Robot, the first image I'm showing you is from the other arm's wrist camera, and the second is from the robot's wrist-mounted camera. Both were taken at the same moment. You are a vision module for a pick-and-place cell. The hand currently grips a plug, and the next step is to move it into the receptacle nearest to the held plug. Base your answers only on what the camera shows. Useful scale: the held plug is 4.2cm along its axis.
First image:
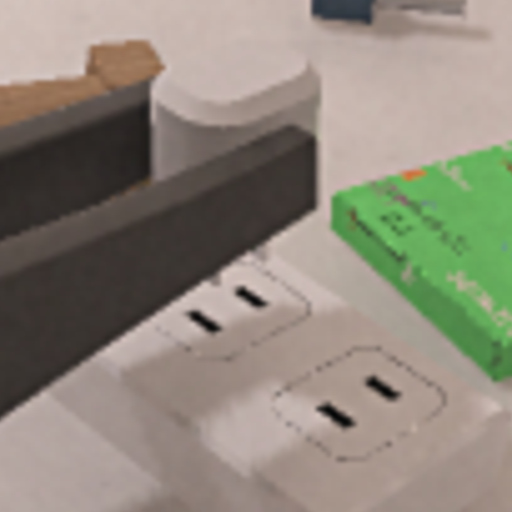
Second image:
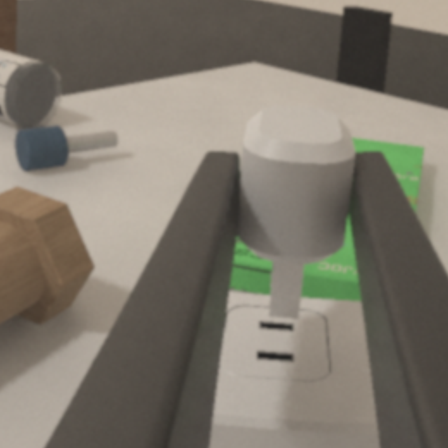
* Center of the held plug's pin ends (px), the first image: x=231, y=267
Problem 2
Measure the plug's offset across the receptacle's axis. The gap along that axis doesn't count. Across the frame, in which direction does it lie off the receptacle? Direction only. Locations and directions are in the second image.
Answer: right
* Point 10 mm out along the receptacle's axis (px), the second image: x=279, y=304
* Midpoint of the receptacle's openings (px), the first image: x=227, y=309
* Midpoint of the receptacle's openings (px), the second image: x=275, y=340
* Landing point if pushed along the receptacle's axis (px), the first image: x=229, y=312
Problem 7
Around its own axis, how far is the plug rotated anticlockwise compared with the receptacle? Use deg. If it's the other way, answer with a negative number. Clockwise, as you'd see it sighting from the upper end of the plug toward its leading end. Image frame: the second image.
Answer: 0.2
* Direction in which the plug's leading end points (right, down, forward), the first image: [-0.10, 0.67, 0.73]
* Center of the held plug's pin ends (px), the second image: x=284, y=302
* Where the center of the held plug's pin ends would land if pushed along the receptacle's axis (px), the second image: x=280, y=341
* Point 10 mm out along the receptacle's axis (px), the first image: x=228, y=268
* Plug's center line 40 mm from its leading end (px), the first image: x=238, y=78
